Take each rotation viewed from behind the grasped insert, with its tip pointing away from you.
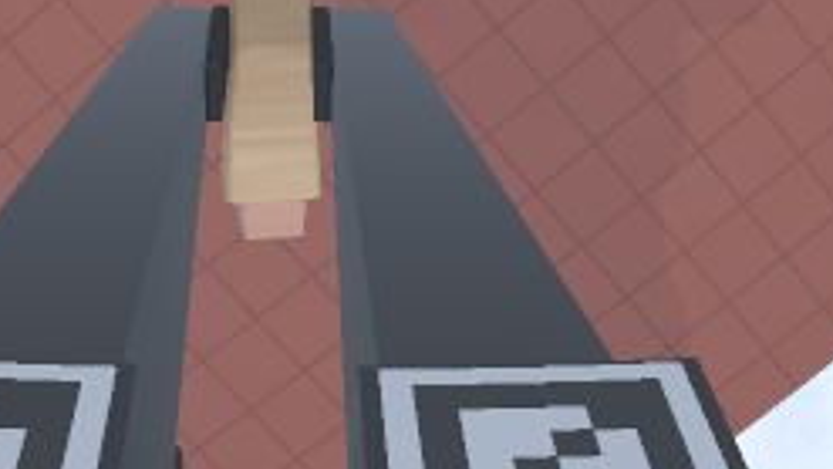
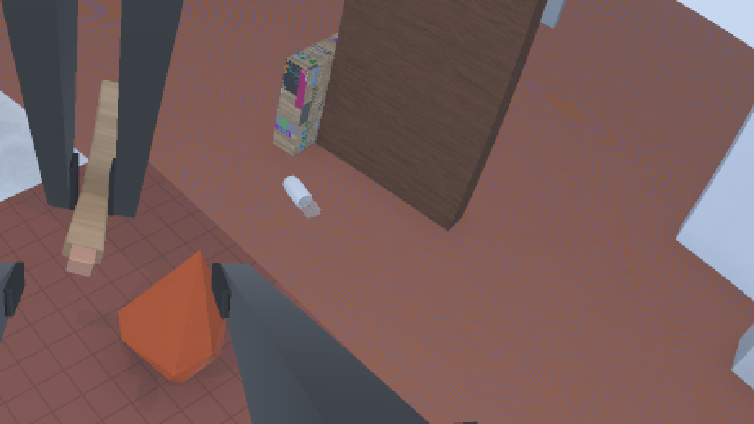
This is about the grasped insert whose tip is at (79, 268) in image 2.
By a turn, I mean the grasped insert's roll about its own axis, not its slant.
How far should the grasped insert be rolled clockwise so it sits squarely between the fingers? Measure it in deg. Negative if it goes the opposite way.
9
